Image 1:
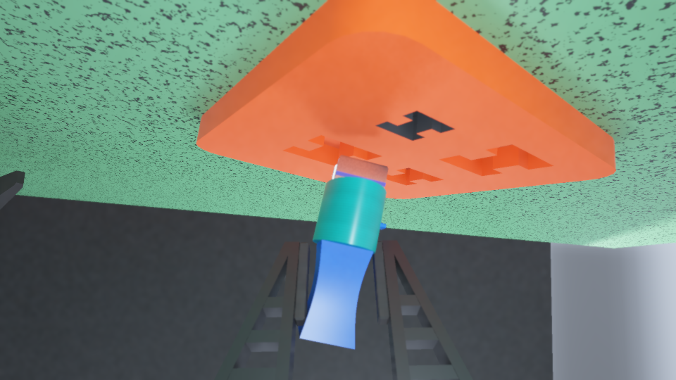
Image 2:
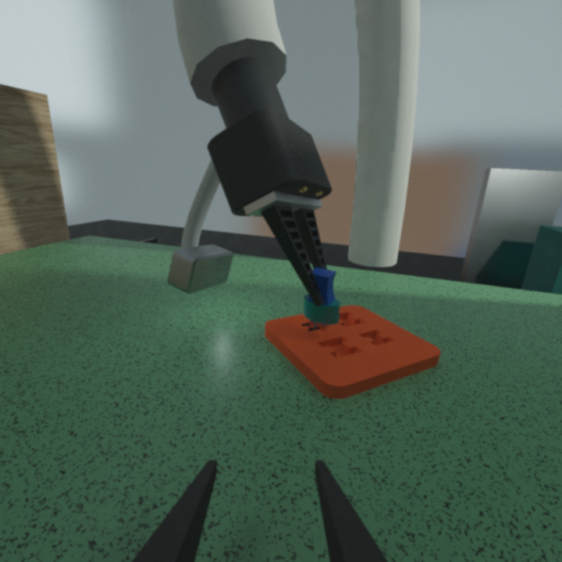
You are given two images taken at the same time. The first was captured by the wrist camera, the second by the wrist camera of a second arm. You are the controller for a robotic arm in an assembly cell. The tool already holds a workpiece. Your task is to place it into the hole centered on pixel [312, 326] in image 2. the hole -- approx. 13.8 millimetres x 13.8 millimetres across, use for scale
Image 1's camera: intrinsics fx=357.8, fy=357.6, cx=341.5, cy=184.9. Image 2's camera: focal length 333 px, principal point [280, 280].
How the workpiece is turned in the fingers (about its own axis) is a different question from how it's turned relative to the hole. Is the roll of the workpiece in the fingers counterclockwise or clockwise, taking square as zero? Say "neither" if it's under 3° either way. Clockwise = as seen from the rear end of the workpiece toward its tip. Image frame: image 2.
Clockwise

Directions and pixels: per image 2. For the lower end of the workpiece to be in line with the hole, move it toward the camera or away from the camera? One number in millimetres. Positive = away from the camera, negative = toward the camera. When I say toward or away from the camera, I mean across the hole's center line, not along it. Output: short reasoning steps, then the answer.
Image 2: tip at [320, 325], hole at [312, 326]
Image 1: tip at [359, 166], hole at [414, 127]
Let g be the gap along the axis, d the offset away from image 2's camera, and s the offset to the right in image 2
s ≈ 6.8 mm
In image 2 it looks 1.1 mm out along the axis: 0.9 g + 0.44 d - 0.01 s = 1.1
In image 1 it looks -13.9 mm across the axis (right is positive): 0.99 d + 0.12 s = -13.9
Solving: g = 8.6 mm, d = -14.9 mm
So: 14.9

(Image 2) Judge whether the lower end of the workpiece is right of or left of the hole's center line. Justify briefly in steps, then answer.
Tip at [320, 325], hole at [312, 326]
Gap along the axis ≈ 8.5 mm
Pushed straight in, it lands at [319, 335]
Its miss has a component of 8.7 px right
Scale that way ≈ 1.27 px/mm
Offset = 8.7 / 1.27 = 6.9 mm
So: Right

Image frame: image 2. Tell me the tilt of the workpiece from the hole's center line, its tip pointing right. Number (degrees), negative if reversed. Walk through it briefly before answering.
Tip at [320, 325]
30 mm back along its center line: [321, 290]
If it were straight, that would be at [324, 288]
The difference has a component of 2.5 px left
At about 1.38 px/mm, that's 2.5 / 1.38 = 1.8 mm
Its rear end leans asin(1.8 / 30) = 3° that way, so its tip points right
So: 3

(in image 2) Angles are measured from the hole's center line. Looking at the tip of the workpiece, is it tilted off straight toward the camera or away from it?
Away

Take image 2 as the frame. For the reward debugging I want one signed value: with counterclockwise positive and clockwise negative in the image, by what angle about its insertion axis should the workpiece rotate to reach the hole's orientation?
-29°

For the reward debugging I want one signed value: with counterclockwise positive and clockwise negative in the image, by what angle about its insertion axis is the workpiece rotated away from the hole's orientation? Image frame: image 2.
29°
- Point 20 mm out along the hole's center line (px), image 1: [409, 207]
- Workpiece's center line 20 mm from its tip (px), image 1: [344, 239]
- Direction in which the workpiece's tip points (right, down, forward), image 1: [0.21, -0.95, 0.24]
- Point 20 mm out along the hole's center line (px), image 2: [314, 303]
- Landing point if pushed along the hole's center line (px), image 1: [362, 137]
